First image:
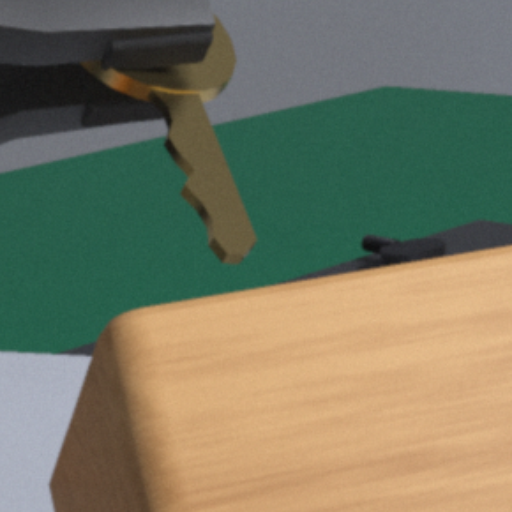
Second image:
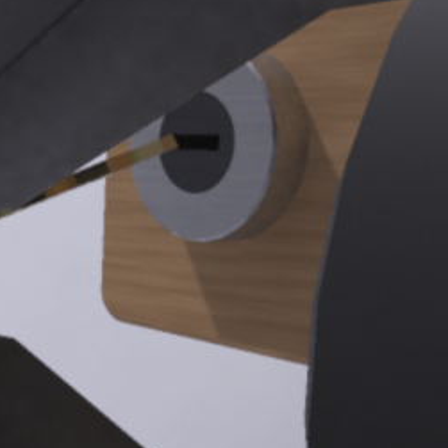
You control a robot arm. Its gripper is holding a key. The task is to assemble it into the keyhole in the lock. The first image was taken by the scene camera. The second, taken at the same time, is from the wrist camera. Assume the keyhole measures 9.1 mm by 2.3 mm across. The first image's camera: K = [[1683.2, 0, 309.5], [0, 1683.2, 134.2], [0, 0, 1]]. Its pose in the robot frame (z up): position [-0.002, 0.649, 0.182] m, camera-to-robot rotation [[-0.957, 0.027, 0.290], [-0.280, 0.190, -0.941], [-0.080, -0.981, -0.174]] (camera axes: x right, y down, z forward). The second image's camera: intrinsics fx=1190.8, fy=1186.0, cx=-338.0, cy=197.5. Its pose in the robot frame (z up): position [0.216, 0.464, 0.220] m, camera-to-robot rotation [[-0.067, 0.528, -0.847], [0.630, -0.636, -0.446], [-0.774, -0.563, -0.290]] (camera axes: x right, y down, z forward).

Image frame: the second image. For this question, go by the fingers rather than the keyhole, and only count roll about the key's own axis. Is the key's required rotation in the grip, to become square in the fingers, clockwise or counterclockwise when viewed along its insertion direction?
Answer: Clockwise
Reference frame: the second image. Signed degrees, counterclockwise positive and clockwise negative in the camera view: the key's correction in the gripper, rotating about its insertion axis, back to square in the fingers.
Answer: -15°
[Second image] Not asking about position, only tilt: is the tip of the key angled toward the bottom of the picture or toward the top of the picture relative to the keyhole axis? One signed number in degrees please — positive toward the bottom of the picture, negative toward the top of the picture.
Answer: -19
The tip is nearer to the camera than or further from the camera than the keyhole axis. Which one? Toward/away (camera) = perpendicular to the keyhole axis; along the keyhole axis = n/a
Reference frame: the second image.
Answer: nearer
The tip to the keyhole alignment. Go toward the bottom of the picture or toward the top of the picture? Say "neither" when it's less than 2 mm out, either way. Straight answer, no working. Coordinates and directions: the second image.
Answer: neither
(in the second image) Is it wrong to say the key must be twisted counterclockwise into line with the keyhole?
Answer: Yes
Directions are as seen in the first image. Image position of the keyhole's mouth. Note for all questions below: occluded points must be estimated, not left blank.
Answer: [318, 333]
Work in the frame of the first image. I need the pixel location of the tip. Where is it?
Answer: [233, 259]
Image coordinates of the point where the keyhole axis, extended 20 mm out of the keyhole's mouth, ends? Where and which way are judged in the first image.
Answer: [281, 198]
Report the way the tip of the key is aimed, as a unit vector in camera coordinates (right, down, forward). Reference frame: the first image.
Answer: [0.31, 0.69, -0.65]
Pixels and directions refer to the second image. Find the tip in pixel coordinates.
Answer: [168, 143]
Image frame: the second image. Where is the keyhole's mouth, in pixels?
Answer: [195, 142]
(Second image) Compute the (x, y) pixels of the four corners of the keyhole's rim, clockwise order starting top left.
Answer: [172, 133], [219, 134], [219, 151], [171, 149]
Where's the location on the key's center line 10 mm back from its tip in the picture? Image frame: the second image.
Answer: [108, 167]
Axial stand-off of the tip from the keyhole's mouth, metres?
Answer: 0.012 m
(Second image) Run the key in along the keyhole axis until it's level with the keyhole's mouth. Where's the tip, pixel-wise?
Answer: [243, 144]
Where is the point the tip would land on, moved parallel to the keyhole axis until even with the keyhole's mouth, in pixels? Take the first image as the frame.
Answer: [255, 344]
